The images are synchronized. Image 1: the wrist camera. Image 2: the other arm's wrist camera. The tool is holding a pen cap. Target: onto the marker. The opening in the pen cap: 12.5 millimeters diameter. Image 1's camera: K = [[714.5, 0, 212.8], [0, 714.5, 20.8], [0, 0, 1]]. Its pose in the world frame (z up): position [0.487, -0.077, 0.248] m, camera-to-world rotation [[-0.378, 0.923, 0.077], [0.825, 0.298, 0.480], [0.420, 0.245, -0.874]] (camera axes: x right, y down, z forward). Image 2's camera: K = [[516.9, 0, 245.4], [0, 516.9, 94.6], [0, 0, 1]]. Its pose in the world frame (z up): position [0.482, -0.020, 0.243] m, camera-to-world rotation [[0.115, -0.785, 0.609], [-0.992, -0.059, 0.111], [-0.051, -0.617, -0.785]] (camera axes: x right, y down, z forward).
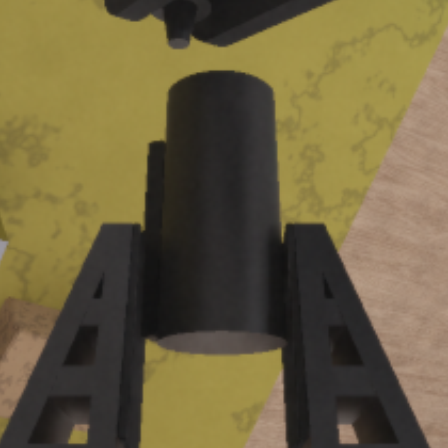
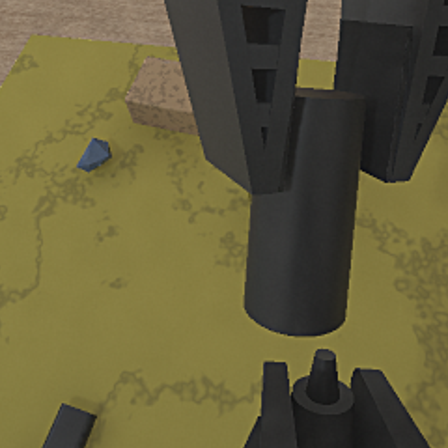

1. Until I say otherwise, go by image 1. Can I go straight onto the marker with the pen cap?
No. Tilt the pen cap's tail end 2.1° away from the camera, pivoting on its leading end. Shift the pen cap 7 mm left. Then guide it straight on.
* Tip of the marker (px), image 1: [178, 44]
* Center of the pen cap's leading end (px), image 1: [220, 95]
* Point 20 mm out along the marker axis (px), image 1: [175, 166]
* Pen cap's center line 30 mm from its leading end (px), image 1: [221, 305]
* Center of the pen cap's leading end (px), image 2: [294, 309]
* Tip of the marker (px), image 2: [325, 354]
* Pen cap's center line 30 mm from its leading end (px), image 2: [309, 121]
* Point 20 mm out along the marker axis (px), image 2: [333, 235]
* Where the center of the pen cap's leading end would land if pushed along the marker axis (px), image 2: [290, 362]
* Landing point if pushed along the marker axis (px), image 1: [220, 44]
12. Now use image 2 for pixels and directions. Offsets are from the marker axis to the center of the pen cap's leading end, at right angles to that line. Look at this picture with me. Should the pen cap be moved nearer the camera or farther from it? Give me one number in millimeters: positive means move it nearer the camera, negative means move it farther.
-4 mm
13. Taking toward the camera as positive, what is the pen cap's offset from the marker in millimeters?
4 mm
